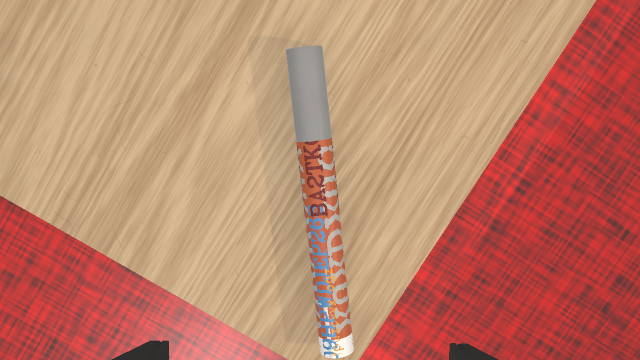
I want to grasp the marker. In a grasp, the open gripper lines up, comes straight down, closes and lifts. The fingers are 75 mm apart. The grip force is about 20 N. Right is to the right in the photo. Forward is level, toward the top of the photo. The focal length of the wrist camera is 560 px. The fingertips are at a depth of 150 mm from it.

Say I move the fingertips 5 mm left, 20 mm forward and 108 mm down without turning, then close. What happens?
It's held firmly, and lifts cleanly.

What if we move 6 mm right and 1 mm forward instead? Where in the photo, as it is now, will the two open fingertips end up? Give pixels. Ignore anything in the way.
(190, 344) and (470, 347)

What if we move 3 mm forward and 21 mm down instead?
(186, 309) and (433, 312)

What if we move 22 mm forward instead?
(166, 269) and (451, 273)
